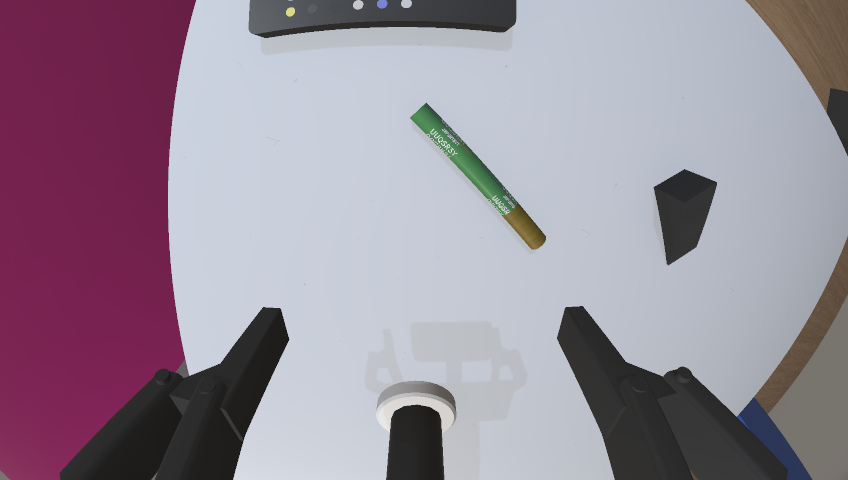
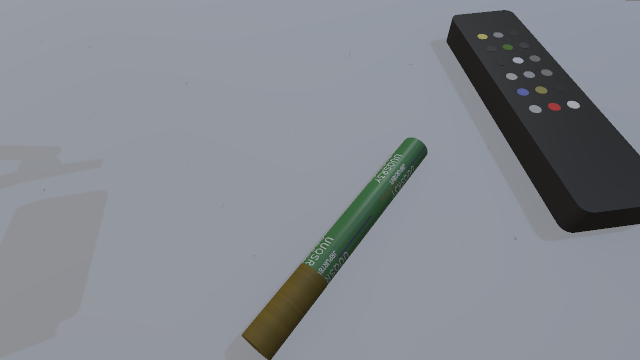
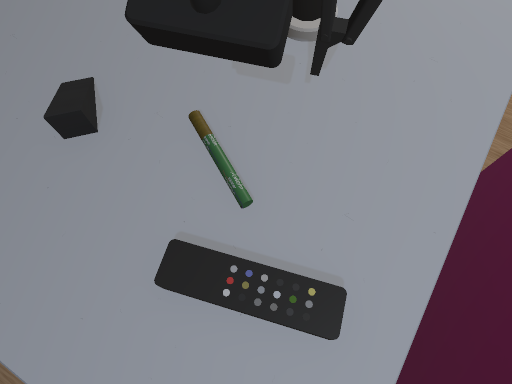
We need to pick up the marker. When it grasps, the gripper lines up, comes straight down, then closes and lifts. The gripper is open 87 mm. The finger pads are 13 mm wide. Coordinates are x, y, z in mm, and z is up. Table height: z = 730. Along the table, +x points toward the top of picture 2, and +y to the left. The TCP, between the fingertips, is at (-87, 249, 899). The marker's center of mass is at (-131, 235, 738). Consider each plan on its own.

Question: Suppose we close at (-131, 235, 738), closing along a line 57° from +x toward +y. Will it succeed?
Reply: Yes

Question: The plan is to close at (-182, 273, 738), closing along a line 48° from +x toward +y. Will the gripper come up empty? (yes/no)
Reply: no

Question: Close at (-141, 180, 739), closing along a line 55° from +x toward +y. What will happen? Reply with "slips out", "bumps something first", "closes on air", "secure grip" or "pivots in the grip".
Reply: bumps something first

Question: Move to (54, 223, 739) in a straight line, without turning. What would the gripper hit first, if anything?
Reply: Nothing

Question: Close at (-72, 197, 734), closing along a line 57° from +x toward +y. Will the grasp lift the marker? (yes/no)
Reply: yes

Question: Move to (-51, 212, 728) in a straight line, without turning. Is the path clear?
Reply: No

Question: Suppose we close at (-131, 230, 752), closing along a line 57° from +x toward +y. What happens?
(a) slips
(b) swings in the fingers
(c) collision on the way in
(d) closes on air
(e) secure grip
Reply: d

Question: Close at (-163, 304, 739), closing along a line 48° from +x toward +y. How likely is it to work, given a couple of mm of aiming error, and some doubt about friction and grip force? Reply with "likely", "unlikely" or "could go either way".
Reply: could go either way

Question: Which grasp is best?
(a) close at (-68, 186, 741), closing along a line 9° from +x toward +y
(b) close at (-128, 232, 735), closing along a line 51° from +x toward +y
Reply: (b)

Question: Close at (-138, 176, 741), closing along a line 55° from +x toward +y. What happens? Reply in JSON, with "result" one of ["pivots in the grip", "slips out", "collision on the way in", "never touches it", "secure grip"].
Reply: {"result": "collision on the way in"}

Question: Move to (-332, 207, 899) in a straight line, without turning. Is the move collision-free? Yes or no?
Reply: Yes

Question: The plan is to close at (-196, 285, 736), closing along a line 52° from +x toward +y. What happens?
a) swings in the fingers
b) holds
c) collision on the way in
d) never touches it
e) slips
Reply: d
